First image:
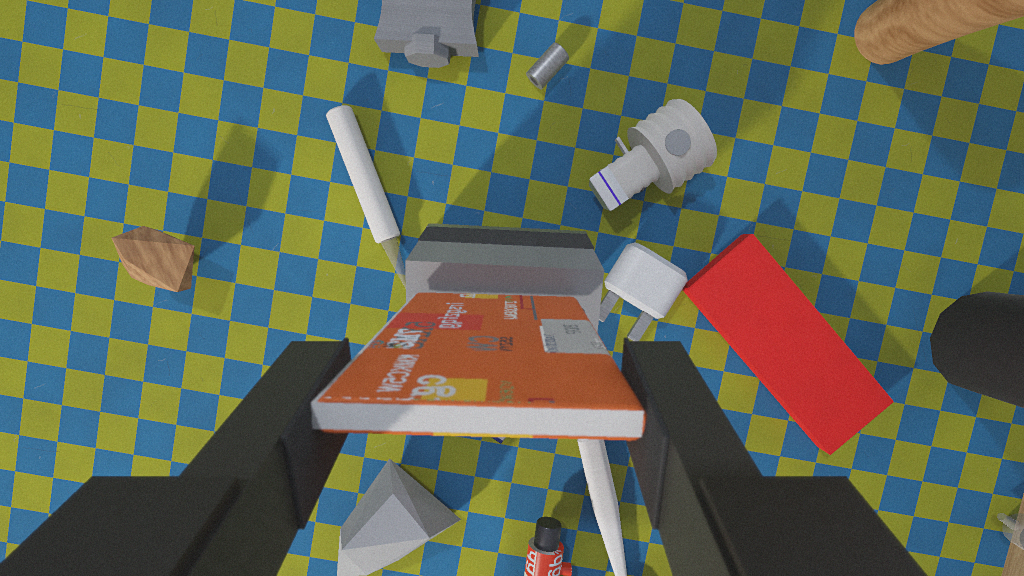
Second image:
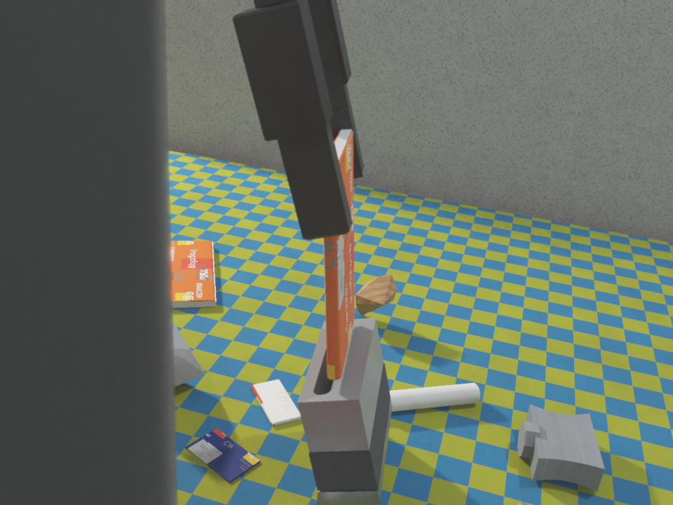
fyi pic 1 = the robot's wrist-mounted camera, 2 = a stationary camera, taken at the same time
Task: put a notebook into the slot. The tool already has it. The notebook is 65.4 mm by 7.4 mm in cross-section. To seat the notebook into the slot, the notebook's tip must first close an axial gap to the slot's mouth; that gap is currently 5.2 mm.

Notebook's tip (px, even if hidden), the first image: (496, 303)
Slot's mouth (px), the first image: (504, 313)
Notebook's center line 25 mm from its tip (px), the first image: (494, 317)
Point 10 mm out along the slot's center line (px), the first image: (503, 322)
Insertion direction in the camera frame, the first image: [0.00, -0.34, 0.94]
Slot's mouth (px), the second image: (331, 357)
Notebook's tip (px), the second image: (341, 345)
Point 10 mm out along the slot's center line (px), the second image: (328, 342)
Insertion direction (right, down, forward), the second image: [0.17, 0.90, 0.40]
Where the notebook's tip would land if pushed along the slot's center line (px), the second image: (343, 353)
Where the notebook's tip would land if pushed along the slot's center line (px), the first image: (496, 298)
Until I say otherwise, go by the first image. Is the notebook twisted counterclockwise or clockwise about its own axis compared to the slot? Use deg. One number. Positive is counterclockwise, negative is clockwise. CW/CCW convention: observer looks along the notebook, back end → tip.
+1
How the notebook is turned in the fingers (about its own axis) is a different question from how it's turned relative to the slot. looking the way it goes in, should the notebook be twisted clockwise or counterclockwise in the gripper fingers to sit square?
counterclockwise
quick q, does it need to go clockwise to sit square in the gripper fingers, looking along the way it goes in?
no
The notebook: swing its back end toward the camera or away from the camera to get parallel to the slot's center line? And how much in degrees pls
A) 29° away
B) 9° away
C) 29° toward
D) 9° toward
B
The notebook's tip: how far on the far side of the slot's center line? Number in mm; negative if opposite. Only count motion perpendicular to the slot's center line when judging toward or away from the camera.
-6.2
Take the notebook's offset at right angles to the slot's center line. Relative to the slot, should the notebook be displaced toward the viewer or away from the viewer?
Away from the viewer
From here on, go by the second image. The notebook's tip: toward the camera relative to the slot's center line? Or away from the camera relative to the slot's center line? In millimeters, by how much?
1.5 mm away
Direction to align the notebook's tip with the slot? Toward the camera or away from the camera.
Toward
